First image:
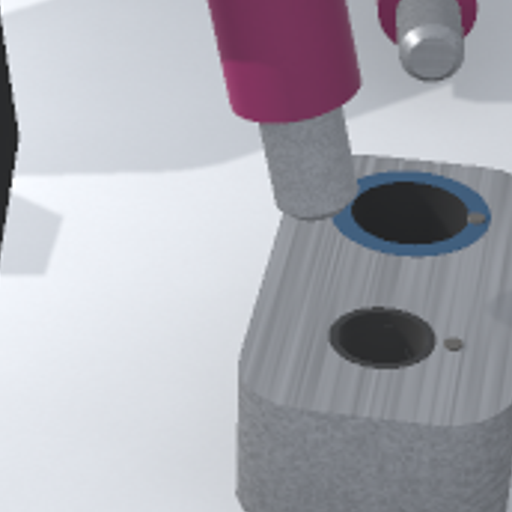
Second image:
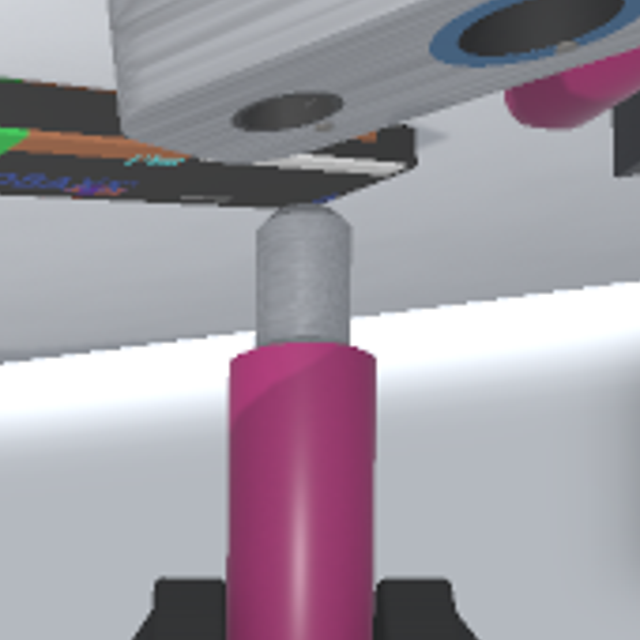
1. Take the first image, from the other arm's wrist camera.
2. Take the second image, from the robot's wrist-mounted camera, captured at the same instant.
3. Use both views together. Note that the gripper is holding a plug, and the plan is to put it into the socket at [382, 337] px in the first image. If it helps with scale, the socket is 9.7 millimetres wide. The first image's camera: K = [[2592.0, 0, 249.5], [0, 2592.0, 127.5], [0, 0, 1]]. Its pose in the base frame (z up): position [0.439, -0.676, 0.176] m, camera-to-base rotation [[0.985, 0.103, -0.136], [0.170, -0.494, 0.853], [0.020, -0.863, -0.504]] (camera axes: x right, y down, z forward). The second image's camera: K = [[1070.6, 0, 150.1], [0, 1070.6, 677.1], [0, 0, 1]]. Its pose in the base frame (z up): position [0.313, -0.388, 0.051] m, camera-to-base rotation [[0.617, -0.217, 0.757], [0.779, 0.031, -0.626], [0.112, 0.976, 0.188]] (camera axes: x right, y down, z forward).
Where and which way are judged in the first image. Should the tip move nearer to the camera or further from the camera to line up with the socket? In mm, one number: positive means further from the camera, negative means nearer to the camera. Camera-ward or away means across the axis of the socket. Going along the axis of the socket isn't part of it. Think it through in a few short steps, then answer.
The first image: tip at (319, 205), socket at (382, 337)
The second image: tip at (303, 217), socket at (286, 112)
Let g be the gap along the axis, d the offset away from the first image's camera, and s the offset to the right in the first image
s ≈ -7.4 mm
In the first image it looks 13.7 mm out along the axis: 0.82 g + 0.57 d + 0.01 s = 13.7
In the second image it looks 9.1 mm out along the axis: 0.96 g - 0.16 d + 0.22 s = 9.1
Solving: g = 12.3 mm, d = 6.5 mm
=> -6.5
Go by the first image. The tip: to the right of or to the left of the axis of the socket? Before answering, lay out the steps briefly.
Tip at (319, 205), socket at (382, 337)
Gap along the axis ≈ 12.3 mm
Pushed straight in, it lands at (315, 301)
Its miss has a component of 68.7 px to the left
Scale that way ≈ 9.22 px/mm
Offset = 68.7 / 9.22 = 7.5 mm
=> Left
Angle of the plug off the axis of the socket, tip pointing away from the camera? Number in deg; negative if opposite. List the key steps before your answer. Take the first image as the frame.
If it were straight, the plug would be seen about 58° from end-on
It's seen about 61° from end-on
Its tail end leans 61 - 58 = 3° further from the camera, so its tip points nearer to the camera
=> -3
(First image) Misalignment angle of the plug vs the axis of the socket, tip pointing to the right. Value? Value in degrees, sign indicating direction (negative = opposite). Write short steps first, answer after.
Tip at (319, 205)
20 mm back along its center line: (285, 40)
If it were straight, that would be at (325, 41)
The difference has a component of 40.8 px to the left
At about 9.65 px/mm, that's 40.8 / 9.65 = 4.2 mm
Its tail end leans asin(4.2 / 20) = 12° that way, so its tip points to the right
=> 12
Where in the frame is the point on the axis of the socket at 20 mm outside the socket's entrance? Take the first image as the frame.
(391, 179)
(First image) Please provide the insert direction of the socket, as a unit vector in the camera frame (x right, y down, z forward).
[-0.02, 0.86, 0.50]
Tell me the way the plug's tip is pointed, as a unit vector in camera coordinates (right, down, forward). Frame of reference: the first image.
[0.19, 0.87, 0.45]
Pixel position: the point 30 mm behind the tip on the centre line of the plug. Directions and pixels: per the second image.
(300, 530)
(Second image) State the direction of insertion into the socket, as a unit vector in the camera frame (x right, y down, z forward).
[-0.11, -0.98, -0.19]
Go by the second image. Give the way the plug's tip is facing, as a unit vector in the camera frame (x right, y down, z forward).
[0.01, -1.00, -0.01]
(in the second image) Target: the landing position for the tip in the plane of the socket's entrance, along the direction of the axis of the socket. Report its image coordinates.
(292, 79)
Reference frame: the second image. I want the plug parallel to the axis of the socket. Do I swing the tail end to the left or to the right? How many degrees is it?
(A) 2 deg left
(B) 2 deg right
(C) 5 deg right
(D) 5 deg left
C
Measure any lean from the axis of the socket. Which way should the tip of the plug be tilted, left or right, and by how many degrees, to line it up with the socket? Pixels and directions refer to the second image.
Left, 5 degrees
